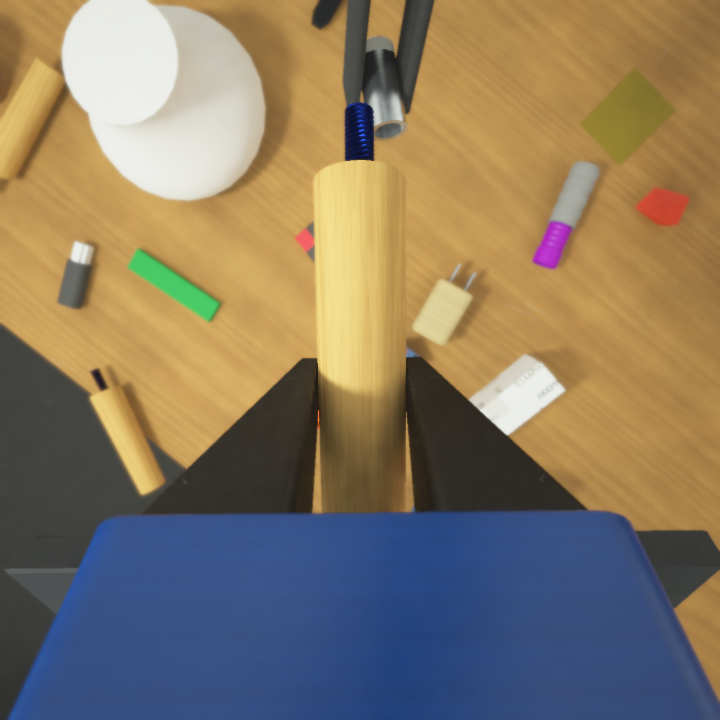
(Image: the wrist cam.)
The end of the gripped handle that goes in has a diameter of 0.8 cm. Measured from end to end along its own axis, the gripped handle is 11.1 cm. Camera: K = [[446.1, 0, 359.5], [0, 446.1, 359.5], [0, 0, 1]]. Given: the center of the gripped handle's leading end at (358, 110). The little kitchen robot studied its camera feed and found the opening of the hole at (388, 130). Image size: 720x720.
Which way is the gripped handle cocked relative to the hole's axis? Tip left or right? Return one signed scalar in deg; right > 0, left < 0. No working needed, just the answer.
8.6
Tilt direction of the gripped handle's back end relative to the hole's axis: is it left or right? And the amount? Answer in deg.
8.6 degrees left
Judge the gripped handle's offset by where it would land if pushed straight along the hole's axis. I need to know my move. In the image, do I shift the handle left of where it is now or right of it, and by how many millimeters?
Right of it, 7.1 mm
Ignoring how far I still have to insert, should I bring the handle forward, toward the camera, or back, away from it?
I should bring it back.
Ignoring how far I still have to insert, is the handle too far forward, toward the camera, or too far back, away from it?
It's too far forward.
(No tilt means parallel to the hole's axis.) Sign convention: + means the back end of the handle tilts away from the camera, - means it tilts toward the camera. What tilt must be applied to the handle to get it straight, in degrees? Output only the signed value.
+4.7
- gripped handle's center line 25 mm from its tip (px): (360, 203)
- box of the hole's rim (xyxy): [374, 123, 402, 138]
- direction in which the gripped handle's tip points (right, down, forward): [-0.01, -1.00, 0.07]
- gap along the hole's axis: 1.5 mm
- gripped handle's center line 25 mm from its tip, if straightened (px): (374, 204)
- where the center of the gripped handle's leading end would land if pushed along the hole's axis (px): (358, 105)
